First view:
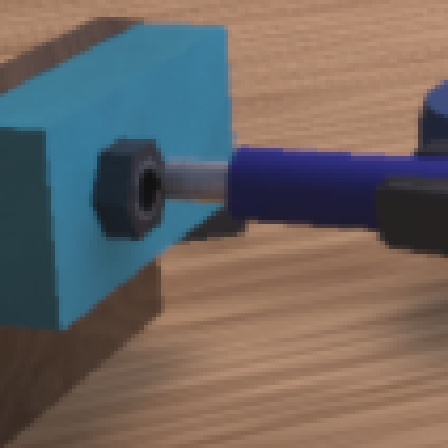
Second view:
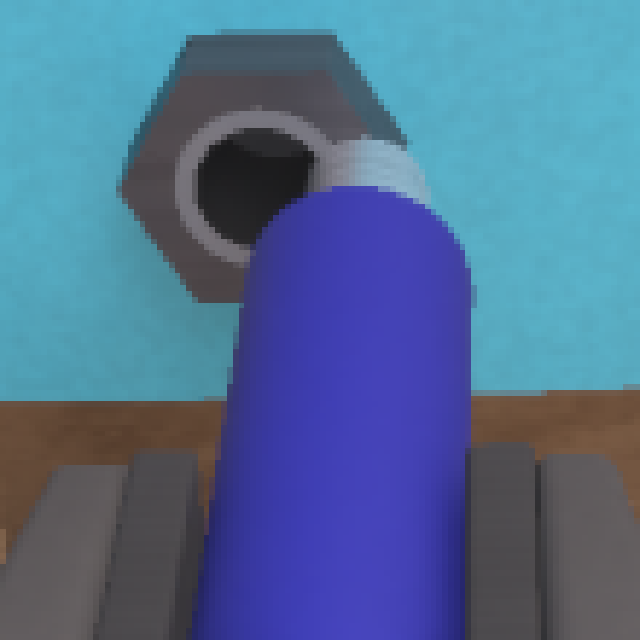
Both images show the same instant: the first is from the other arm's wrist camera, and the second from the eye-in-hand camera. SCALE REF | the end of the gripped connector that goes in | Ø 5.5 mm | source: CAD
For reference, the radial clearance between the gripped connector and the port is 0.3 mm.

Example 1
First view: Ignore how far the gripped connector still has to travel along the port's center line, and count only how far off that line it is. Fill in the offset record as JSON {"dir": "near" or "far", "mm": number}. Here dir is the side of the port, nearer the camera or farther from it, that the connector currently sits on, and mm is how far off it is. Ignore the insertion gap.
{"dir": "far", "mm": 4.6}

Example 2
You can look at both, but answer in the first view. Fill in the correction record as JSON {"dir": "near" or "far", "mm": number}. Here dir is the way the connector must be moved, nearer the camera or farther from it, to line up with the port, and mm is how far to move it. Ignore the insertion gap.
{"dir": "near", "mm": 4.6}

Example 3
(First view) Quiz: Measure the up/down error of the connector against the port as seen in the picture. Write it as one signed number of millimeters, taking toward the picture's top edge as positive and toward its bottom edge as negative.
+1.7 mm

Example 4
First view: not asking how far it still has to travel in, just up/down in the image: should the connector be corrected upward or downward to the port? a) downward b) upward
a

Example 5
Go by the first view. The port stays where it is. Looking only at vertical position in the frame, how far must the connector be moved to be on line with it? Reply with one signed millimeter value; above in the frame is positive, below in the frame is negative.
-1.7 mm
